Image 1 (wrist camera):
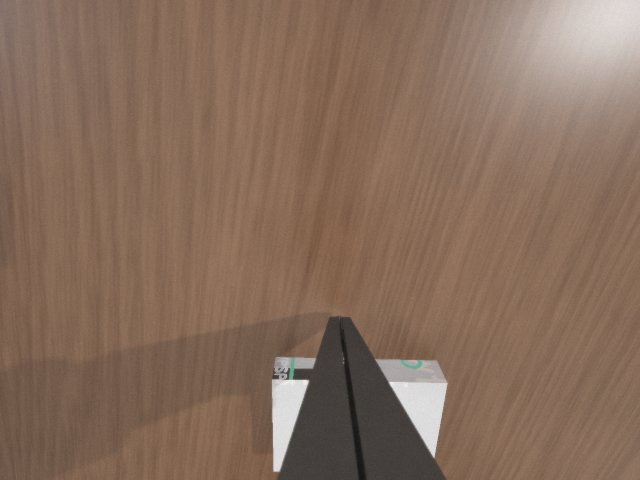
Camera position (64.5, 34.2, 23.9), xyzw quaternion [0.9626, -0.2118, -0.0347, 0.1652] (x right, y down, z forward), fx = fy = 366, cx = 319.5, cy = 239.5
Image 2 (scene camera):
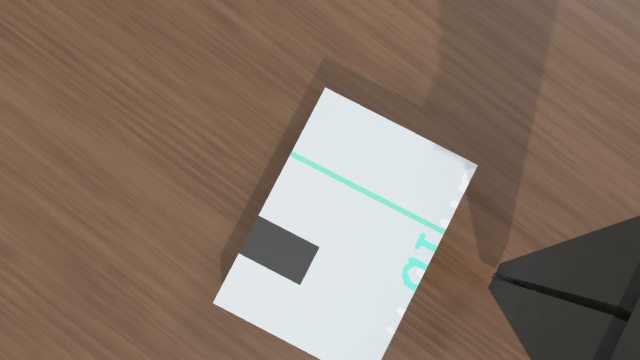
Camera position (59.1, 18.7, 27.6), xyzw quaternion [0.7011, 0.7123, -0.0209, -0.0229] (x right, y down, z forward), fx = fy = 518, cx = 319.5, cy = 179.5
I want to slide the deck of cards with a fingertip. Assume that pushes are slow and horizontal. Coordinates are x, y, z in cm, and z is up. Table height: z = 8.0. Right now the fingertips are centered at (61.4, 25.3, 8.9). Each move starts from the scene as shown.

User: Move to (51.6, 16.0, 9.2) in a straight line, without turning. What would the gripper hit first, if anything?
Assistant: The deck of cards

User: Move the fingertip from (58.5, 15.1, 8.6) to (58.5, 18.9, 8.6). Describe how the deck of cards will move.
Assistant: It slides, and turns clockwise by about 10° (seen from above).

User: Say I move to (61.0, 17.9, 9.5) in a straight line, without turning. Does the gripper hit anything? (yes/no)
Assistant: yes

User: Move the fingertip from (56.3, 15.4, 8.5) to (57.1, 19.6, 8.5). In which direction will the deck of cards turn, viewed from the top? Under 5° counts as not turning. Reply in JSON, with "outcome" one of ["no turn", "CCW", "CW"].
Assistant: {"outcome": "CW"}

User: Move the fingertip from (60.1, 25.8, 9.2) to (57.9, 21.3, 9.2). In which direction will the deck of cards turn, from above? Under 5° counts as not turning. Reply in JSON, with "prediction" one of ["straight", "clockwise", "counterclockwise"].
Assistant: {"prediction": "counterclockwise"}

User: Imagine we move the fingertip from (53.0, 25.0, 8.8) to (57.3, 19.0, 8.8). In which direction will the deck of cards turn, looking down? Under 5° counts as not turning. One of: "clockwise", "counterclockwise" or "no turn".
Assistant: counterclockwise
